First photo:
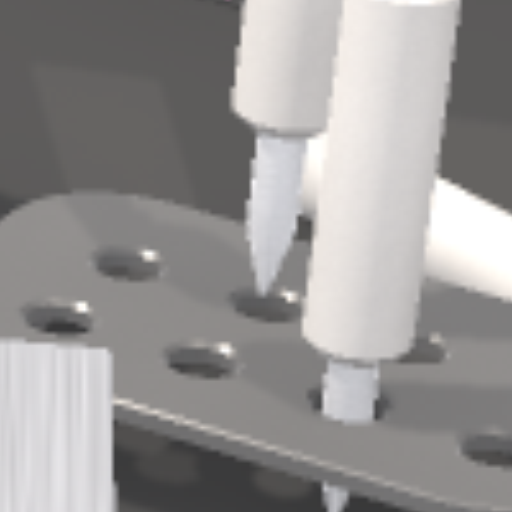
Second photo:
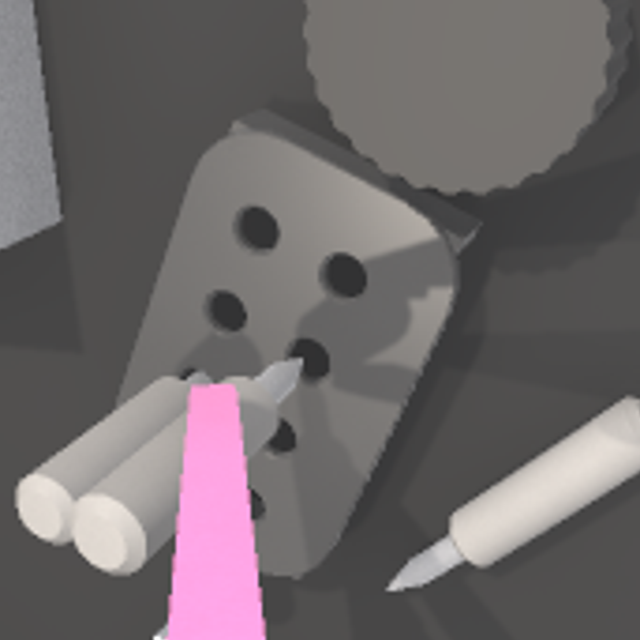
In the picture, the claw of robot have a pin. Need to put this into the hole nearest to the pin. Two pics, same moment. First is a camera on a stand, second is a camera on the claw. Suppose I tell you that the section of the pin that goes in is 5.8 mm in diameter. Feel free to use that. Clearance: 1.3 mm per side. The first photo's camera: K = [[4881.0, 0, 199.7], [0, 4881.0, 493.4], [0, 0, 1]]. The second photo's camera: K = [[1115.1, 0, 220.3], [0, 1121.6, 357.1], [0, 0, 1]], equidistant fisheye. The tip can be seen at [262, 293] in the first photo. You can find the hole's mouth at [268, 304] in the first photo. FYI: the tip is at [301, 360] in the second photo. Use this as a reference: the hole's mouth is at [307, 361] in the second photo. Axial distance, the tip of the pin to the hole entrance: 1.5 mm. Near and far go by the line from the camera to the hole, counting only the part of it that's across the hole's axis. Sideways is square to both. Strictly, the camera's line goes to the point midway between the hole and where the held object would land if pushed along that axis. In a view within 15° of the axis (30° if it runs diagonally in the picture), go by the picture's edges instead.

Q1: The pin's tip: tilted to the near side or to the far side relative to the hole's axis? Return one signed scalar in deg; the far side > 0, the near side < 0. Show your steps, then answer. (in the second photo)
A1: Tip at [301, 360]
50 mm back along its center line: [165, 483]
If it were straight, that would be at [165, 481]
The difference has a component of 0.8 px to the far side
At about 5.08 px/mm, that's 0.8 / 5.08 = 0.2 mm
Its back end leans asin(0.2 / 50) = 0° that way
So: 0
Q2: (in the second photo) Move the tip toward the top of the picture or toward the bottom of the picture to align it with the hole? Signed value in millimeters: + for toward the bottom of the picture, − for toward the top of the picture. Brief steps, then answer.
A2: Tip at [301, 360], hole at [307, 361]
Gap along the axis ≈ 1.5 mm
Pushed straight in, it lands at [304, 357]
Its miss has a component of 5.5 px toward the top of the picture
Scale that way ≈ 5.44 px/mm
Offset = 5.5 / 5.44 = 1.0 mm
So: 1.0
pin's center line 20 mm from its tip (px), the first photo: [282, 137]
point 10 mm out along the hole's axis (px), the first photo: [277, 226]
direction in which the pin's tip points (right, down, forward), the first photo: [-0.11, 0.88, 0.46]
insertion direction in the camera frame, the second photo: [0.46, -0.35, 0.82]
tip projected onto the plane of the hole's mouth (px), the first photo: [261, 305]
